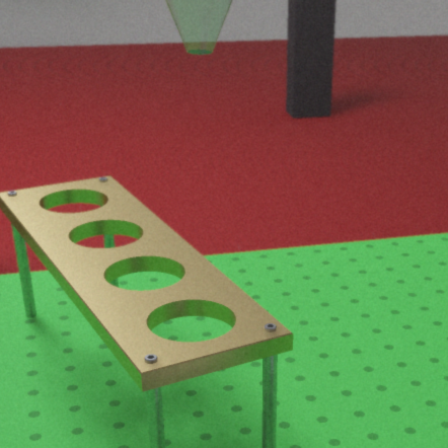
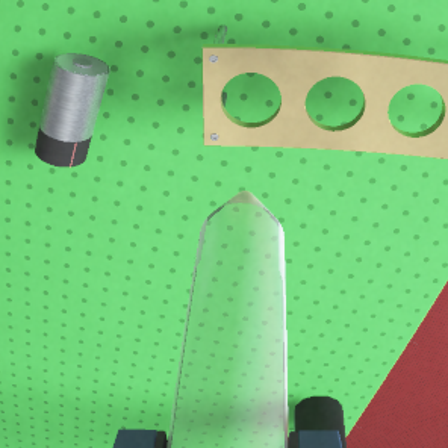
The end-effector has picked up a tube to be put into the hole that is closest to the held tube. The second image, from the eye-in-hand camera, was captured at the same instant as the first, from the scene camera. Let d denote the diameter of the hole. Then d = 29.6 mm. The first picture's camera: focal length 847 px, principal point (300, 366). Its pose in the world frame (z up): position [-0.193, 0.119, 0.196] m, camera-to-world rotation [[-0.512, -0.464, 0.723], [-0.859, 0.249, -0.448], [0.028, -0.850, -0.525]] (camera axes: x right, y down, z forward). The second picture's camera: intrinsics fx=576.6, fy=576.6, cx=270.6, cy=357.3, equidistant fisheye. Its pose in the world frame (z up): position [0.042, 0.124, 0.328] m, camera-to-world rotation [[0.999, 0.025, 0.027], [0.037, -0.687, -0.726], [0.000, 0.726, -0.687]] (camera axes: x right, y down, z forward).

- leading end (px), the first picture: (199, 51)
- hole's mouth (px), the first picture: (191, 319)
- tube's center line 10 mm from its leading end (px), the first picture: (198, 14)
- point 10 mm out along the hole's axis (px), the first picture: (190, 292)
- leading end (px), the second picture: (244, 198)
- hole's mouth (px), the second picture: (250, 100)
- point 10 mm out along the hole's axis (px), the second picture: (250, 108)
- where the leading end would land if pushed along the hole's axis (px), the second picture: (251, 112)
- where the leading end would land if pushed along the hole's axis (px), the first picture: (208, 315)
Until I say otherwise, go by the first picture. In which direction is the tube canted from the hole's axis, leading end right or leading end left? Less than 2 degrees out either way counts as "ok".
ok
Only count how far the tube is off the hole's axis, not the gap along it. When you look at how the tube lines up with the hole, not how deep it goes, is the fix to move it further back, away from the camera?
No
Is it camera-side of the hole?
No.
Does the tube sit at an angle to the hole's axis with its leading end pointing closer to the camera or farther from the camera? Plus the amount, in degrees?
0 degrees
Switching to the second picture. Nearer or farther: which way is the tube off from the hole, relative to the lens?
Farther
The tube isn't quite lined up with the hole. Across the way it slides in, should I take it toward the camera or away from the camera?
toward
